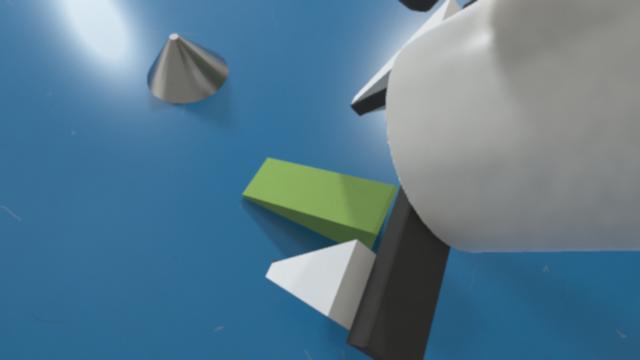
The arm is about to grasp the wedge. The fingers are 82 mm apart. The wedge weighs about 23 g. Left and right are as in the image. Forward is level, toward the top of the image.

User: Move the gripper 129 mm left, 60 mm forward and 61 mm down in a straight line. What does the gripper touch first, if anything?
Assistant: The table
